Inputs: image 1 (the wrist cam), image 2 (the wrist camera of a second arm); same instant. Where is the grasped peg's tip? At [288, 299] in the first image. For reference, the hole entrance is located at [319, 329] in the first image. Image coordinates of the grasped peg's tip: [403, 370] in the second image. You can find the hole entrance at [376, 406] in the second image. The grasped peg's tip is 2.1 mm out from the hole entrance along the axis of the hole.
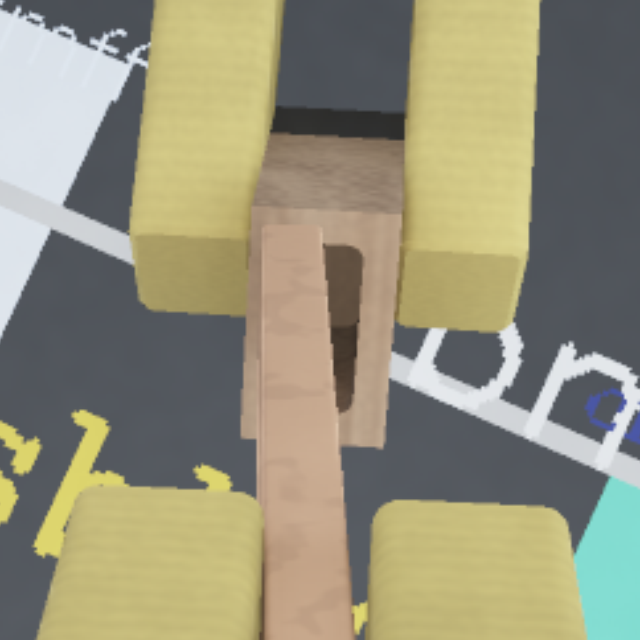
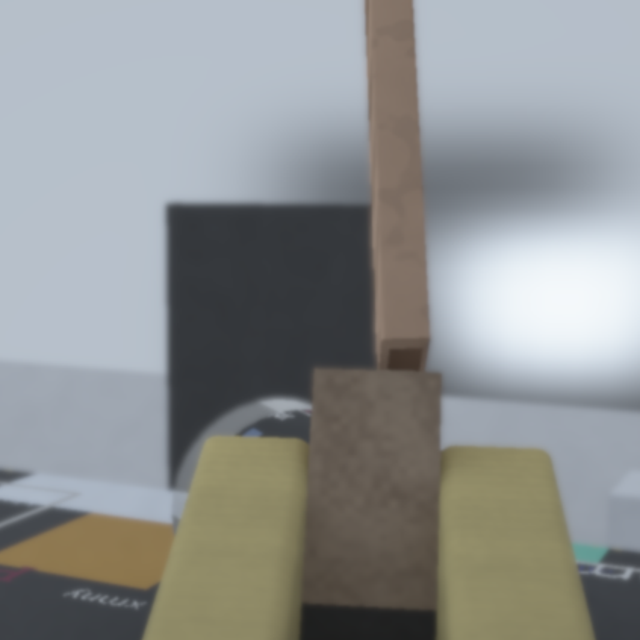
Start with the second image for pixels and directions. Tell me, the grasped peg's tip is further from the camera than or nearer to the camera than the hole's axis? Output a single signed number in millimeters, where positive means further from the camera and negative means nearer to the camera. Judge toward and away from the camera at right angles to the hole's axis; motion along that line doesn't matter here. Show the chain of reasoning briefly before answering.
The second image: tip at [403, 370], hole at [376, 406]
The first image: tip at [288, 299], hole at [319, 329]
Let g be the gap along the axis, d the offset away from the second image's camera, and s the offset to the right in the second image
s ≈ 2.1 mm
In the second image it looks 2.9 mm out along the axis: 0.94 g - 0.33 d = 2.9
In the first image it looks -1.7 mm out along the axis: 0.34 g + 0.94 d + 0.04 s = -1.7
Solving: g = 2.1 mm, d = -2.7 mm
Final answer: -2.7

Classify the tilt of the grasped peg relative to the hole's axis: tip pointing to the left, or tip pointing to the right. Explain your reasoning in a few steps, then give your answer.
Tip at [403, 370]
30 mm back along its center line: [389, 57]
If it were straight, that would be at [413, 54]
The difference has a component of 23.3 px to the left
At about 11.34 px/mm, that's 23.3 / 11.34 = 2.1 mm
Its tail end leans asin(2.1 / 30) = 4° that way, so its tip points to the right
Final answer: Right

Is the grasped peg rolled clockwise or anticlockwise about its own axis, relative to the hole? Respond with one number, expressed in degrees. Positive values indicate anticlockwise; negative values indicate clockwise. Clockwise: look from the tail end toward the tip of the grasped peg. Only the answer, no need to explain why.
+1

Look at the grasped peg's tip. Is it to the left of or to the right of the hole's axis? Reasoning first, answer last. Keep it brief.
Tip at [403, 370], hole at [376, 406]
Gap along the axis ≈ 2.1 mm
Pushed straight in, it lands at [402, 395]
Its miss has a component of 25.8 px to the right
Scale that way ≈ 12.29 px/mm
Offset = 25.8 / 12.29 = 2.1 mm
Final answer: Right
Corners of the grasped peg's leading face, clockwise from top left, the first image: [268, 228], [314, 229], [308, 368], [263, 367]
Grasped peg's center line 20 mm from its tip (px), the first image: [293, 418]
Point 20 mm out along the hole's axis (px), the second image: [384, 191]
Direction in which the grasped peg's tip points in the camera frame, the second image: [-0.01, 0.95, -0.32]
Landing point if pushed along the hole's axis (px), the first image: [290, 288]

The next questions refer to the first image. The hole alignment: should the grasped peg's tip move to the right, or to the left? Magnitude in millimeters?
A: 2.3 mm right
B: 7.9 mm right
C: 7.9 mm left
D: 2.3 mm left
A

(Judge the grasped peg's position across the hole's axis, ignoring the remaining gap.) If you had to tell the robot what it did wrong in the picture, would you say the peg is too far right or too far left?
I'd say it's too far left.
